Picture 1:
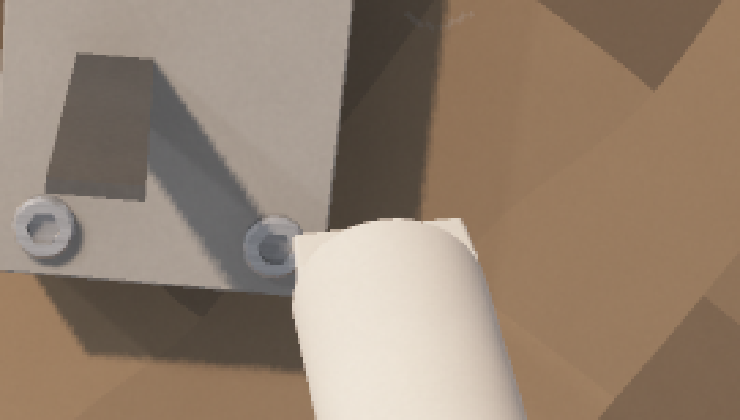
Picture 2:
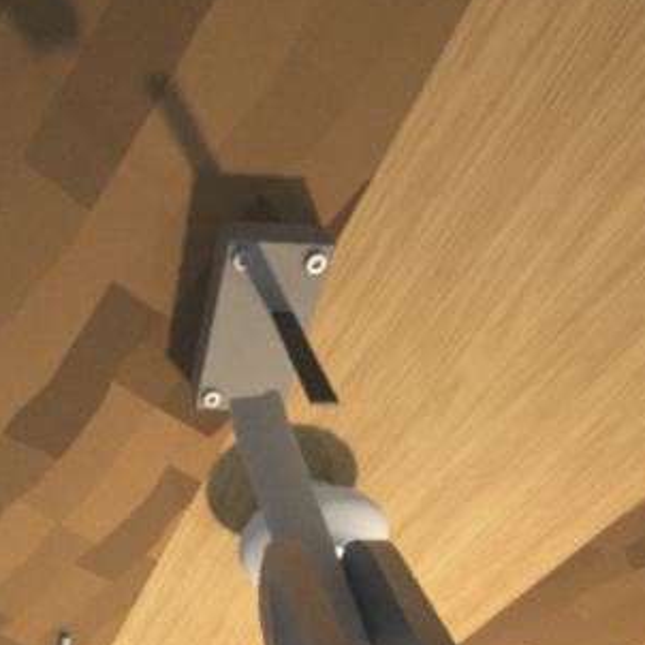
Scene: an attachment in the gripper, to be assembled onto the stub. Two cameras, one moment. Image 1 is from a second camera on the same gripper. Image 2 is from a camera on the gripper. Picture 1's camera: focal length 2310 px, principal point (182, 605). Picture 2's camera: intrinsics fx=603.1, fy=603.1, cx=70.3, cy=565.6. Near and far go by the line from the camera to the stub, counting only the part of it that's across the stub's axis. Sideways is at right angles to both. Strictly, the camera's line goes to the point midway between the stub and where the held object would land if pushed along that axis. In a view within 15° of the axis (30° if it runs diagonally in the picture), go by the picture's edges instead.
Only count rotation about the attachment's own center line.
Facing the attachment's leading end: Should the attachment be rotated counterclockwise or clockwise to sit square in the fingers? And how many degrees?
Counterclockwise, 6.2°

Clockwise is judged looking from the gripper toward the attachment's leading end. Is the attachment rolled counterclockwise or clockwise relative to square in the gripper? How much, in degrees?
Counterclockwise, 6.2°

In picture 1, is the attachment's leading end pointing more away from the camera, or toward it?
Away

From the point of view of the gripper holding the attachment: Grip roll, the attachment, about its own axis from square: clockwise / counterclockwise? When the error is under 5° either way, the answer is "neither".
Counterclockwise

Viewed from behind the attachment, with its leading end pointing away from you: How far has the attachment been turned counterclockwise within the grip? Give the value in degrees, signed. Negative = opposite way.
6.2
